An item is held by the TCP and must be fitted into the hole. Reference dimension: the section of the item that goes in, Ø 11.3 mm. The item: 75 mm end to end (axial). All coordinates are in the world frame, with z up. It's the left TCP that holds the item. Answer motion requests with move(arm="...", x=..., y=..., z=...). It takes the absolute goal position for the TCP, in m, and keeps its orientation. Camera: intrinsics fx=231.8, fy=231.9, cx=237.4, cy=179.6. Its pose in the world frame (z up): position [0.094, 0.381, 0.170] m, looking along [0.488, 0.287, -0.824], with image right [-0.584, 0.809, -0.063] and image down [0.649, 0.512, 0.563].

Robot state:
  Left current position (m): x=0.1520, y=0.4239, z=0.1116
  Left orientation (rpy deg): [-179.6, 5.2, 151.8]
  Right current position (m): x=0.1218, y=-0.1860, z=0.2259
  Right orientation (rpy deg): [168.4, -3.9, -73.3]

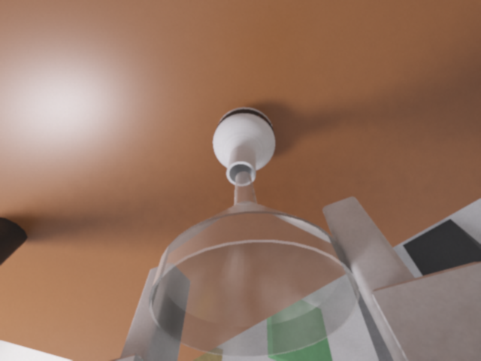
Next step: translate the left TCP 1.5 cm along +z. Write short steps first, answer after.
Now at x=0.1520, y=0.4239, z=0.1116
Move by x=0.0000, y=0.0000, z=0.0150
x: 0.1520 + 0.0000 = 0.1520
y: 0.4239 + 0.0000 = 0.4239
z: 0.1116 + 0.0150 = 0.1266
Final answer: move(arm="left", x=0.1520, y=0.4239, z=0.1266)
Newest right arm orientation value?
[168.4, -3.9, -73.3]
